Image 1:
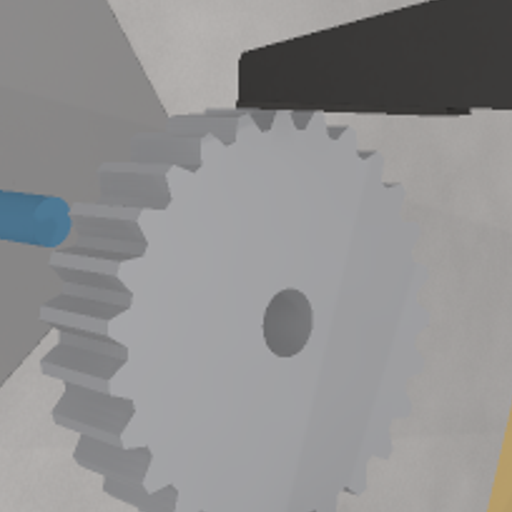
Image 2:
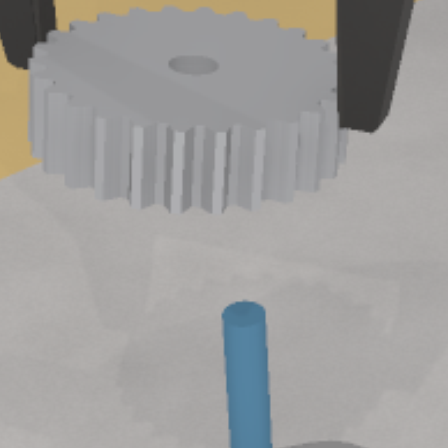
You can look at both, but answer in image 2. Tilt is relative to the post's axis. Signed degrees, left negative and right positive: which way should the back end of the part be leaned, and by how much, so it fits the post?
-6°
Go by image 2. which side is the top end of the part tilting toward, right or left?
right
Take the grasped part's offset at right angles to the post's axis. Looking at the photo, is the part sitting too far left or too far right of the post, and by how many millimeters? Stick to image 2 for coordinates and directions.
Too far left, 5.9 mm
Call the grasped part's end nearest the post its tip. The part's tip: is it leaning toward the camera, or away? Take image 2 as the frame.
toward
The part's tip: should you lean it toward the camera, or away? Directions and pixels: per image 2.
away
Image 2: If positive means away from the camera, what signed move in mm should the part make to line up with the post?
-3.1 mm
